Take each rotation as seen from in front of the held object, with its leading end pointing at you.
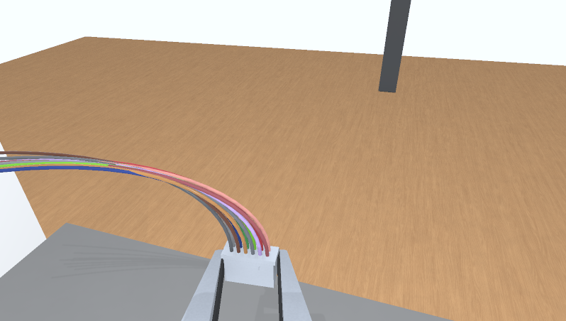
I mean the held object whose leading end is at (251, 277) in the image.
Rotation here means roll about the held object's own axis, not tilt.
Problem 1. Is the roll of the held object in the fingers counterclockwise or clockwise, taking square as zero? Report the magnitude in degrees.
counterclockwise, 12 degrees
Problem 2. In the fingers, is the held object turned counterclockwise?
yes
